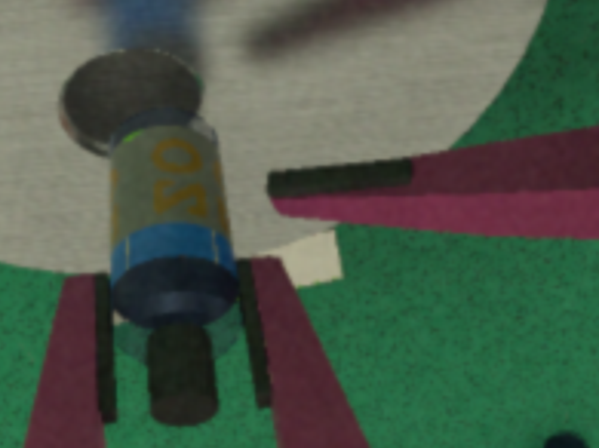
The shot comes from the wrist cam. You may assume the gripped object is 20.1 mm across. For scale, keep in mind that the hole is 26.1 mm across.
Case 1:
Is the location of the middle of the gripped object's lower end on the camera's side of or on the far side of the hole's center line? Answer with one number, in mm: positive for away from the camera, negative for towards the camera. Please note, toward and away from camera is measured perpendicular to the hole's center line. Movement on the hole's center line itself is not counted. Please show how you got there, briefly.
Leading end at (163, 141), hole at (133, 108)
Gap along the axis ≈ 7.5 mm
Pushed straight in, it lands at (161, 114)
Its miss has a component of 8.2 px away from the camera
Scale that way ≈ 3.97 px/mm
Offset = 8.2 / 3.97 = 2.1 mm
Final answer: +2.1
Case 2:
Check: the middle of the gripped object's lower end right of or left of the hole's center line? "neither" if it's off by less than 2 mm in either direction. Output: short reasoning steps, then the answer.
Leading end at (163, 141), hole at (133, 108)
Gap along the axis ≈ 7.5 mm
Pushed straight in, it lands at (161, 114)
Its miss has a component of 27.5 px right
Scale that way ≈ 5.35 px/mm
Offset = 27.5 / 5.35 = 5.1 mm
Final answer: right
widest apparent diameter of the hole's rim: 139 px
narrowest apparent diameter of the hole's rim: 104 px
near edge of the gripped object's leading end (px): (161, 109)
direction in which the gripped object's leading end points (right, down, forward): [-0.10, -0.70, 0.70]
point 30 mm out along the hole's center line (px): (139, 230)
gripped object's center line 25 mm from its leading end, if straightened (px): (172, 248)
